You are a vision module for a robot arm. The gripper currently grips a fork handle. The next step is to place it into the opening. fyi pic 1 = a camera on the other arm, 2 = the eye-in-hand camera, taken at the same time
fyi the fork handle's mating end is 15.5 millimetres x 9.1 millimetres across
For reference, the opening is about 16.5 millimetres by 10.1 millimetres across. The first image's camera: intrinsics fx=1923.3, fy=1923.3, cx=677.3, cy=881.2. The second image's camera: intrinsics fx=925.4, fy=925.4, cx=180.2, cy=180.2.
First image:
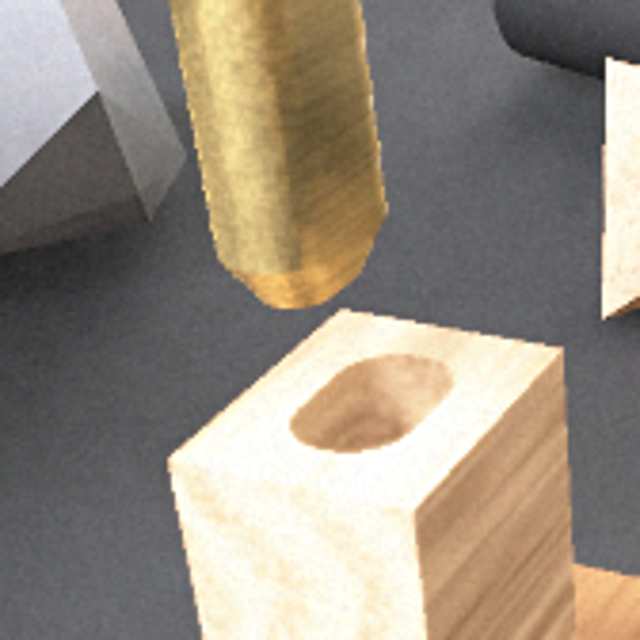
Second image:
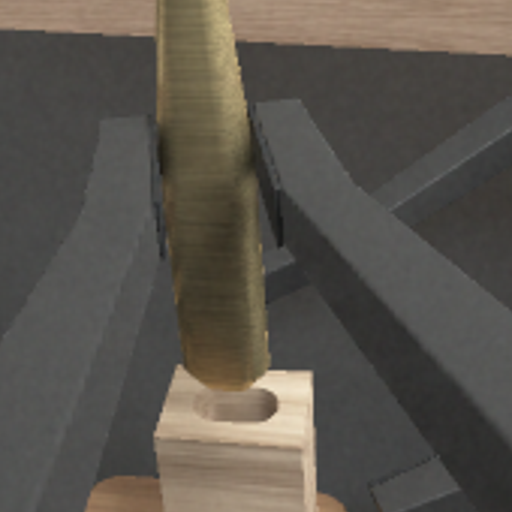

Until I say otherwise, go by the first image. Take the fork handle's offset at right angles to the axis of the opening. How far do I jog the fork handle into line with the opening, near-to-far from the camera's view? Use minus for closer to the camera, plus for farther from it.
-2.3 mm
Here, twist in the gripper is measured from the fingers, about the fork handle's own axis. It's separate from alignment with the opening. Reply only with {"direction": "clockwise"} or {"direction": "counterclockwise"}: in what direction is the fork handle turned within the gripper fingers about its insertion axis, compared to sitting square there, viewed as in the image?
{"direction": "clockwise"}
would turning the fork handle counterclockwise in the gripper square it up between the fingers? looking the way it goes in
yes
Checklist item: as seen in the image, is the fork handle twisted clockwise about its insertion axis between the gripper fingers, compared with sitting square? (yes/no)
Yes
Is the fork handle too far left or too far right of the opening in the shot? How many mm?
Left, 3.5 mm
